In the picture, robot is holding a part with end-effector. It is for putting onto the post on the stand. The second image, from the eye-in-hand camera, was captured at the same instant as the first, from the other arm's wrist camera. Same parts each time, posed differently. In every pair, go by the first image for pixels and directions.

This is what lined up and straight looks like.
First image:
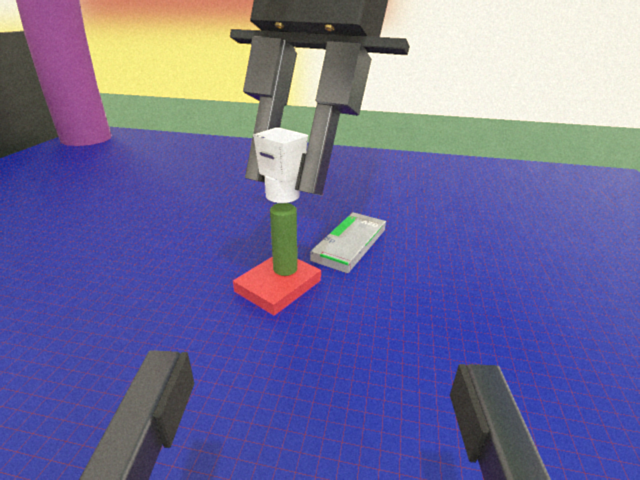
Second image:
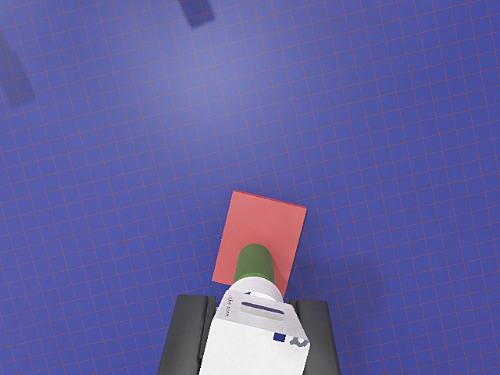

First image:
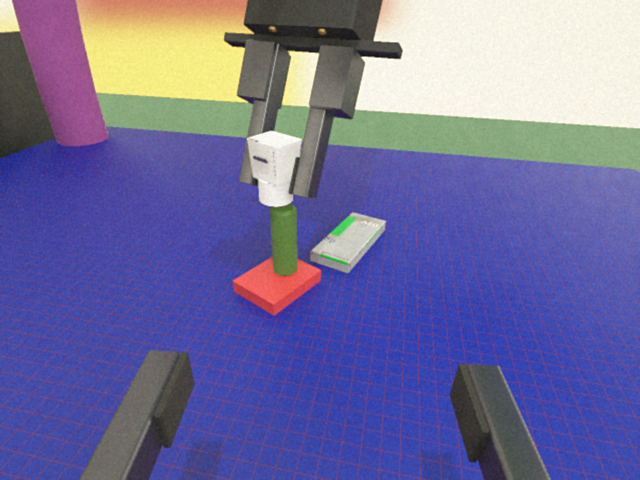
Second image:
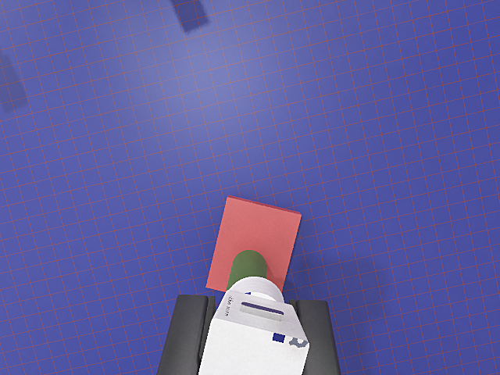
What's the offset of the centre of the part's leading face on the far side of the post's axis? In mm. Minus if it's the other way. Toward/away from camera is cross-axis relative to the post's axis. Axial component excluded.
-0.9
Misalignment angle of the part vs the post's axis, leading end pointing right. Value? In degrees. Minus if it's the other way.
-1
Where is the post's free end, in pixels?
(283, 206)

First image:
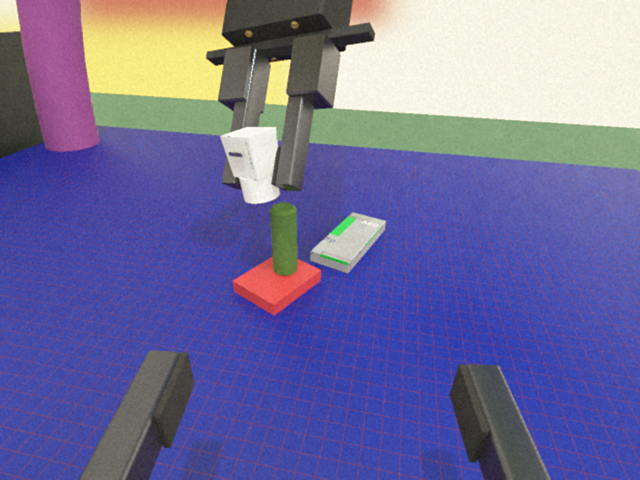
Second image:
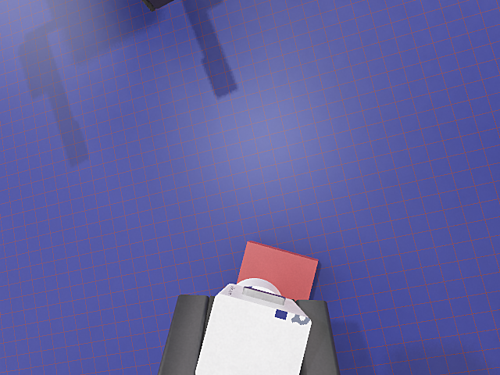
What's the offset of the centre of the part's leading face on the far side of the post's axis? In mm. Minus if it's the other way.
-11.7
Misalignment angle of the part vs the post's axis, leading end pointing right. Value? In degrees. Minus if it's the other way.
8
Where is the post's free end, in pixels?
(283, 206)
